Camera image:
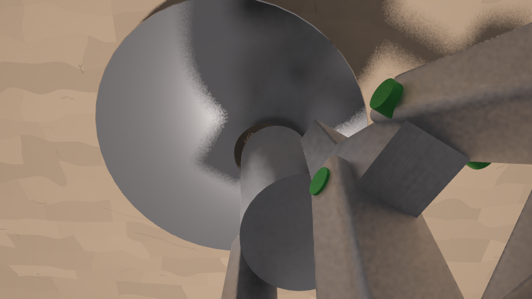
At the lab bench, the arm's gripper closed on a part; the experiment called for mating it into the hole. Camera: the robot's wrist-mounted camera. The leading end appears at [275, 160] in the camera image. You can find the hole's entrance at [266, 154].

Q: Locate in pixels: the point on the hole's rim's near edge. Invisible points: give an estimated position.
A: [268, 123]
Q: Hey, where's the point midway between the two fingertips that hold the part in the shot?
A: [287, 196]
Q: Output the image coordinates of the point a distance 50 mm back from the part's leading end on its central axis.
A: [296, 215]
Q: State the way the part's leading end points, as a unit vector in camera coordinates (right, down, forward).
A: [-0.07, -0.24, 0.97]
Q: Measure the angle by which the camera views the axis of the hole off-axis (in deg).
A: 25°
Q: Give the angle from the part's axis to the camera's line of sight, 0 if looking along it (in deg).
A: 17°
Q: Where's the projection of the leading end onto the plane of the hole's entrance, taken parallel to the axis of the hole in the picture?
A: [276, 151]
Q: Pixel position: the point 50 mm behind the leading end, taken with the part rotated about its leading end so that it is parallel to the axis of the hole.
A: [274, 246]
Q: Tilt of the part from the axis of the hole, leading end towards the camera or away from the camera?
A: away
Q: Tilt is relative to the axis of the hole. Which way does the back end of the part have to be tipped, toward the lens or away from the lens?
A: Away from the lens
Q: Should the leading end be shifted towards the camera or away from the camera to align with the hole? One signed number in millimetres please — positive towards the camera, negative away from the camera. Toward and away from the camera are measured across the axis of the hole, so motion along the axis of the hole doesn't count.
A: -1.8
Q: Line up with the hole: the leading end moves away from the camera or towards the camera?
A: away
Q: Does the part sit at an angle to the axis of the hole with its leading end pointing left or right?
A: left
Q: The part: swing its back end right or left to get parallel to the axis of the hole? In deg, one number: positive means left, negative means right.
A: +6
